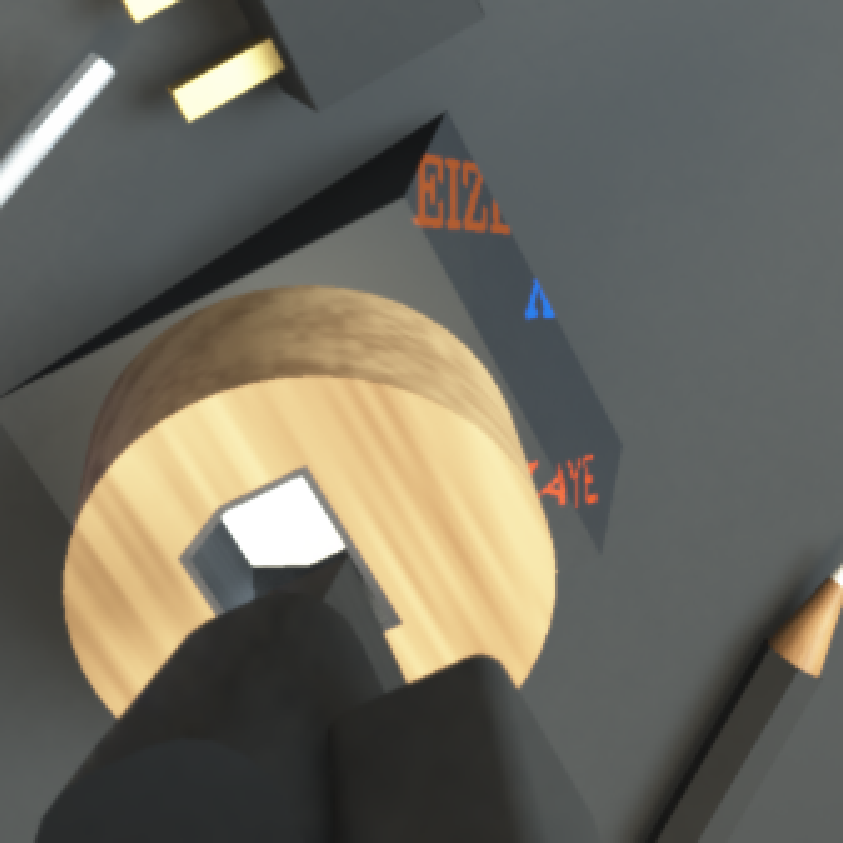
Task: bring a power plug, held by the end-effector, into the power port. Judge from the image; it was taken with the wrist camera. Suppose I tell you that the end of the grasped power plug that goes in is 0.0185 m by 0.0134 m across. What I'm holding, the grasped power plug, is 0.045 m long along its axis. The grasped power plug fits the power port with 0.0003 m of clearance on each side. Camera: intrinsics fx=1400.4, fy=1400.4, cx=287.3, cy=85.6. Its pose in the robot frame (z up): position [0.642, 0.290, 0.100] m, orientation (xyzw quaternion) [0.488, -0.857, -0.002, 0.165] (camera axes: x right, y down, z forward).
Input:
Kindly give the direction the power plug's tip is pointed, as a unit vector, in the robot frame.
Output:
[-0.43, -0.28, -0.86]

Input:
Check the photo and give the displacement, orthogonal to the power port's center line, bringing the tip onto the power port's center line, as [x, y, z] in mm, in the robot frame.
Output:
[0.8, 3.3, -1.0]

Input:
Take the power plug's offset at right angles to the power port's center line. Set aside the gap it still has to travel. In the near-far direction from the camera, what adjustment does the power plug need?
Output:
Move it farther from the camera.

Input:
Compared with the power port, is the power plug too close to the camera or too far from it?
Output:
Too close

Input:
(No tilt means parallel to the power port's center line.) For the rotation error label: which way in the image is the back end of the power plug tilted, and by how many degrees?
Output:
Left, 11°

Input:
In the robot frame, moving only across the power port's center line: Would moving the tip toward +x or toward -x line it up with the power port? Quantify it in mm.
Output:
0.8 mm +x

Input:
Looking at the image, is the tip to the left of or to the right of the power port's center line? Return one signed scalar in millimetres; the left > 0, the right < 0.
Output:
-3.5

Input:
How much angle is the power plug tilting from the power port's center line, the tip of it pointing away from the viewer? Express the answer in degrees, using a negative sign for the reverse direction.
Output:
+23

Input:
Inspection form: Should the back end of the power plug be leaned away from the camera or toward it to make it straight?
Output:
The back end should be leaned 23° away from the camera.

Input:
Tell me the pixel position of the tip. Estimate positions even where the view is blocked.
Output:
[327, 683]

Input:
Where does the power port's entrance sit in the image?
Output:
[284, 579]

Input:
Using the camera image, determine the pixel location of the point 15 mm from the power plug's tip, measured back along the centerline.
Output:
[296, 749]

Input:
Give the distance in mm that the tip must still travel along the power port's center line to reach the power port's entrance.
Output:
15.7 mm

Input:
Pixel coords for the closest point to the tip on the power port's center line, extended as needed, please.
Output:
[288, 692]

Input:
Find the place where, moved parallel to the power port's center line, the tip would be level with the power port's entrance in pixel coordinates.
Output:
[318, 570]

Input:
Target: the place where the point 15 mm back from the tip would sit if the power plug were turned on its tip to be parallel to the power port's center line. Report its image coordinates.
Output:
[338, 818]

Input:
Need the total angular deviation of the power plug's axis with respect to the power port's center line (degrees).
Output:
25
